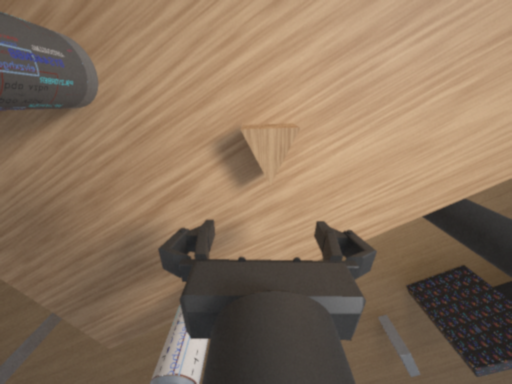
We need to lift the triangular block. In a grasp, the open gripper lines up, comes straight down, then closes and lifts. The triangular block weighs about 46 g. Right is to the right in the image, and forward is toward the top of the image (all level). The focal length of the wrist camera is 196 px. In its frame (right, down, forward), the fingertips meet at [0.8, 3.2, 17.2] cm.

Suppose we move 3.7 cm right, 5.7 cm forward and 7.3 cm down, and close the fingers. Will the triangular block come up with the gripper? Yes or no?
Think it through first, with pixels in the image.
Open fingertips: [256, 145] and [336, 146]
Their height above the table: 2.4 cm
Way in: a finger hits the triangular block at [256, 141].
Answer: No

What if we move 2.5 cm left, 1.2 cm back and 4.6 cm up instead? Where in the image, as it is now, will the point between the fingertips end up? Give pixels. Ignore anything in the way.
[230, 281]

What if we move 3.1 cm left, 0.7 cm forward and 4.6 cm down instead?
[234, 198]

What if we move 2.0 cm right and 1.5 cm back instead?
[286, 242]

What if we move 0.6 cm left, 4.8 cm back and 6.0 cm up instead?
[258, 334]

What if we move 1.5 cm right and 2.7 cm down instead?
[279, 212]

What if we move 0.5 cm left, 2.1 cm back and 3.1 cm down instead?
[258, 227]

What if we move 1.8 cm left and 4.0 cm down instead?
[246, 206]

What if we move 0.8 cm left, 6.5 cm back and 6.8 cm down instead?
[256, 239]
